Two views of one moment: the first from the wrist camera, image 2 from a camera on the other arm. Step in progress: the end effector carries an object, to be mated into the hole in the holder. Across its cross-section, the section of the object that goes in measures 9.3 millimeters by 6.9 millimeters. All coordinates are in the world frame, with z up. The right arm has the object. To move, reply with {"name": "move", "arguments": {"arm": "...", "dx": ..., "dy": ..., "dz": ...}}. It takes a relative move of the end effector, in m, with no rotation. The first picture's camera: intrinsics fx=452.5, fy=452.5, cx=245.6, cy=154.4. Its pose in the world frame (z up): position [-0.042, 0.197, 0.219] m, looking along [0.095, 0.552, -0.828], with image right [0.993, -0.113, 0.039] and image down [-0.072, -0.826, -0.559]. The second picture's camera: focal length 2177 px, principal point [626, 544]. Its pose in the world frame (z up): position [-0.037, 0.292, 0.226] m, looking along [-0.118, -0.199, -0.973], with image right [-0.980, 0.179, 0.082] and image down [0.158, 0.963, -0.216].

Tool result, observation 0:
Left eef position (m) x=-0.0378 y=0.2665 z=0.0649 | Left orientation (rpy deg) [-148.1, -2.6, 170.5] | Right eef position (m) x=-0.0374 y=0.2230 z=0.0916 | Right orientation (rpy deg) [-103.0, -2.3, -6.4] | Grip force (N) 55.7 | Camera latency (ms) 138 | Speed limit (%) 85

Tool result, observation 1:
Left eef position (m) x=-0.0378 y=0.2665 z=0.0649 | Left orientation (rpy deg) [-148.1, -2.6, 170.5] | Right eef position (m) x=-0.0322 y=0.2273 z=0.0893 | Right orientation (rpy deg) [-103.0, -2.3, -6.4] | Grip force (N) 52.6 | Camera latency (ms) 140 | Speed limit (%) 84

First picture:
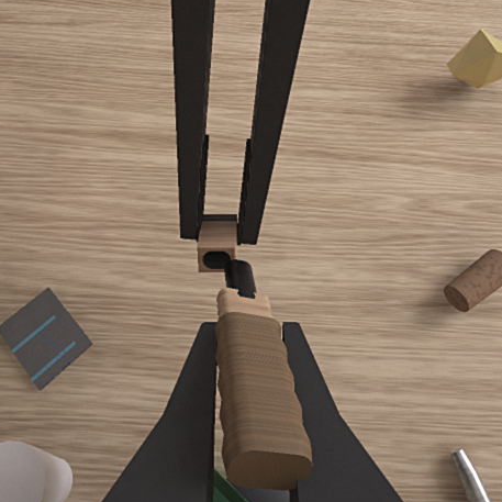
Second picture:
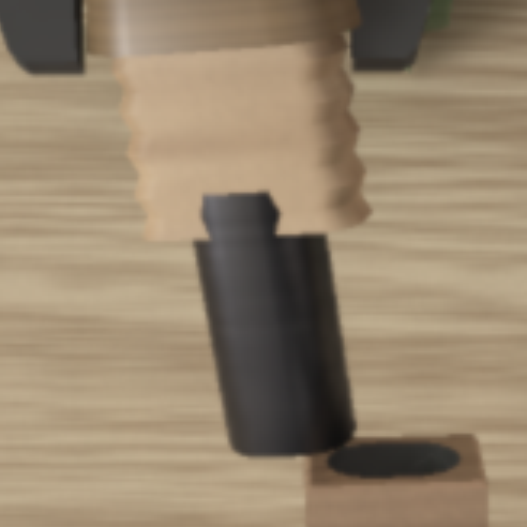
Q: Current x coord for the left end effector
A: -0.0378 m
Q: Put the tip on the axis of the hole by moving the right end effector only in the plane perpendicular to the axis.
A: {"name": "move", "arguments": {"arm": "right", "dx": -0.0069, "dy": 0.0024, "dz": 0.0020}}
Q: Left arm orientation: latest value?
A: [-148.1, -2.6, 170.5]
